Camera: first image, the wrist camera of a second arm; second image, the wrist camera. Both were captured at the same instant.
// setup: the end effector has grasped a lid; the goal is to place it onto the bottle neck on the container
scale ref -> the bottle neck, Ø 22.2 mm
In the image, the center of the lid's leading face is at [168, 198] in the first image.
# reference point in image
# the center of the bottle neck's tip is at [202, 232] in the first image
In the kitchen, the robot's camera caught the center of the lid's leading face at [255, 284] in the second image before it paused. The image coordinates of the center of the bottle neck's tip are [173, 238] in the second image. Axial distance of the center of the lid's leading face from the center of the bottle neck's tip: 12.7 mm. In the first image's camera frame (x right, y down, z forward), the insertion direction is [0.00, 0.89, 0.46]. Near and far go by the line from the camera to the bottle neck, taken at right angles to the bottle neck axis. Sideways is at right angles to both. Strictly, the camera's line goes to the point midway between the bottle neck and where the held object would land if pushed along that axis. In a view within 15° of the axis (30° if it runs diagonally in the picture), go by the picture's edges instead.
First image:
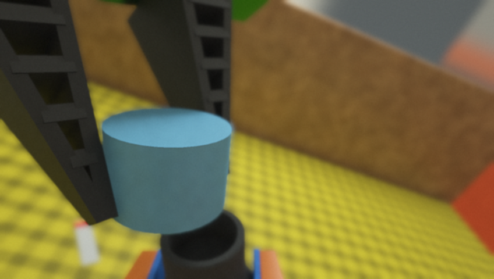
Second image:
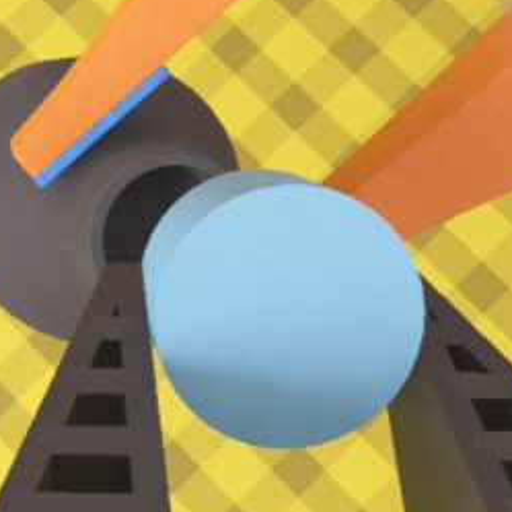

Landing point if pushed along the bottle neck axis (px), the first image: [174, 238]
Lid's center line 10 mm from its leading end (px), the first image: [169, 160]
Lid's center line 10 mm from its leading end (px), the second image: [272, 302]
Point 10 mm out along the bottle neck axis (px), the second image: [197, 249]
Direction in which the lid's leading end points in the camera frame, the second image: [0.01, -0.17, 0.99]

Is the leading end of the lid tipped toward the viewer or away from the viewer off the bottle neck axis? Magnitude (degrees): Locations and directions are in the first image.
Toward, 5.9°

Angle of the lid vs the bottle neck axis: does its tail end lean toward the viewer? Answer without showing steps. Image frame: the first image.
No

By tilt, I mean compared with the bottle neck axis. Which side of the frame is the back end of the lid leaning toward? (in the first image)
Right
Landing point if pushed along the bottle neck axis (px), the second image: [220, 267]
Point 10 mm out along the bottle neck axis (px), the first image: [200, 202]

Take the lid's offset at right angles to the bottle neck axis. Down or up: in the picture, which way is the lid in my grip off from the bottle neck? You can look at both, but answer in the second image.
down

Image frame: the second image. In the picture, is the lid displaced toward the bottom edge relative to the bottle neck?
Yes
